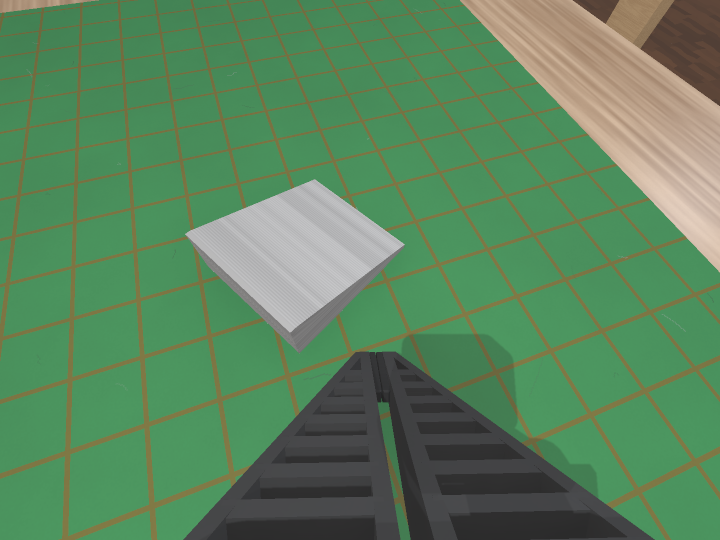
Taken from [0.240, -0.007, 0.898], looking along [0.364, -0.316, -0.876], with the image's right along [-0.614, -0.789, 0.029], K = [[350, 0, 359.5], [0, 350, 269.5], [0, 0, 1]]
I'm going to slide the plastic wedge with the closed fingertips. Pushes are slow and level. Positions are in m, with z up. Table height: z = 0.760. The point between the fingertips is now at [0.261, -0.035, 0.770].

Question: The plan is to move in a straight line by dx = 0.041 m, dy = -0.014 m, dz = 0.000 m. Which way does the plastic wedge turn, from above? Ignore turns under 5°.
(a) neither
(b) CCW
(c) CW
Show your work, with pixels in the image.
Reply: The push goes from [375, 356] to [339, 259].
In the image, it goes mostly up.
The center of mass is at [291, 259].
The push's line passes right of the center of mass.
Pushing up, right of the center of mass, turns it counterclockwise.
Answer: b
